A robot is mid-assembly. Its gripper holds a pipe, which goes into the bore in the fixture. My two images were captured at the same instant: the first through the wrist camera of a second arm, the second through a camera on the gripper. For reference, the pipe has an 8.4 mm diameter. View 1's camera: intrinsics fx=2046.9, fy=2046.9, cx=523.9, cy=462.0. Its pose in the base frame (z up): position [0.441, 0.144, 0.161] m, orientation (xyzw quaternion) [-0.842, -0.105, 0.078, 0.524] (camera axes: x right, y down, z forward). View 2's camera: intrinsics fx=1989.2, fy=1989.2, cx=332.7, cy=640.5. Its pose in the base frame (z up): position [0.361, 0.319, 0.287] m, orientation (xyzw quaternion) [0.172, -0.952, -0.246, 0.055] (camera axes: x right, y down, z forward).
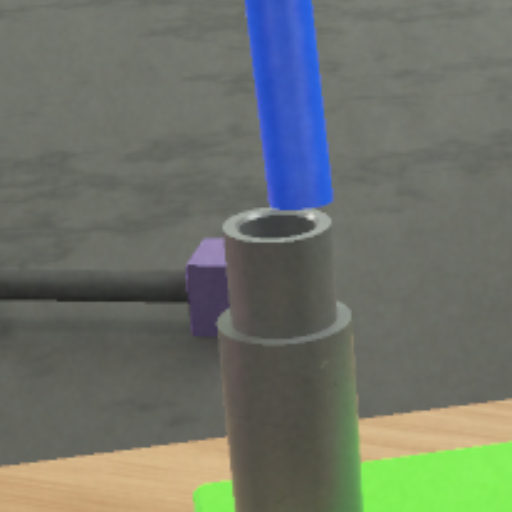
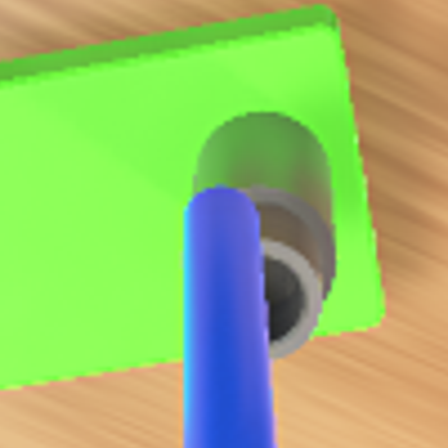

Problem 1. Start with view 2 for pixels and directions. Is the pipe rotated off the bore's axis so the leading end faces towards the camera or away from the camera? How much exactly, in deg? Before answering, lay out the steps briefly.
If it were straight, the pipe would be seen about 17° from end-on
It's seen about 23° from end-on
Its back end leans 23 - 17 = 6° away from the camera, so its leading end points towards the camera
Answer: 6 deg towards

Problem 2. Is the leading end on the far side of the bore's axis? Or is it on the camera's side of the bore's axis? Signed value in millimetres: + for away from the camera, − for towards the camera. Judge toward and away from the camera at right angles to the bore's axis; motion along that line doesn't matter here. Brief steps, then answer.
View 2: leading end at [220, 222], bore at [258, 301]
View 1: leading end at [301, 202], bore at [277, 224]
Let g be the gap along the axis, d the offset away from view 2's camera, and s the offset to the right in view 2
s ≈ -4.8 mm
In view 2 it looks -8.4 mm out along the axis: 0.33 g + 0.94 d + 0.03 s = -8.4
In view 1 it looks 2.6 mm out along the axis: 0.94 g + 0.33 d + 0.04 s = 2.6
Solving: g = 6.9 mm, d = -11.2 mm
Answer: -11.2

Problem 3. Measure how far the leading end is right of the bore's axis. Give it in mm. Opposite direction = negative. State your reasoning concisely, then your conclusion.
Leading end at [220, 222], bore at [258, 301]
Gap along the axis ≈ 6.8 mm
Pushed straight in, it lands at [222, 204]
Its miss has a component of 41.8 px left
Scale that way ≈ 8.76 px/mm
Offset = 41.8 / 8.76 = 4.8 mm
Answer: -4.8
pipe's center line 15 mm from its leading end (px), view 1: [288, 88]
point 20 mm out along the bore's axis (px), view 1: [265, 81]
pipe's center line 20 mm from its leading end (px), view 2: [224, 301]
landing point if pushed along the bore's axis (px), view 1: [304, 251]

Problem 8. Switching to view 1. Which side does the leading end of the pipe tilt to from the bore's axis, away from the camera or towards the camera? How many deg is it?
6 deg towards

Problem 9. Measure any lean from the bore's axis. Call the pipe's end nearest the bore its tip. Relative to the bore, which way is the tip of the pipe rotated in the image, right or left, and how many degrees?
Right, 2 degrees

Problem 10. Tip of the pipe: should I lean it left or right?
Left.
